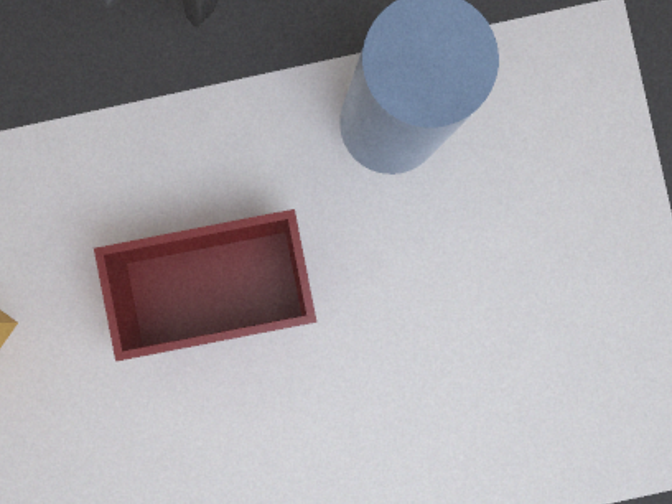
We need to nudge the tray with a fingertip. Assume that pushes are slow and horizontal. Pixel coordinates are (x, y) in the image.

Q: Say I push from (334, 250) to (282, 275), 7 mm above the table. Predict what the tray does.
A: It slides along with almost no turn.
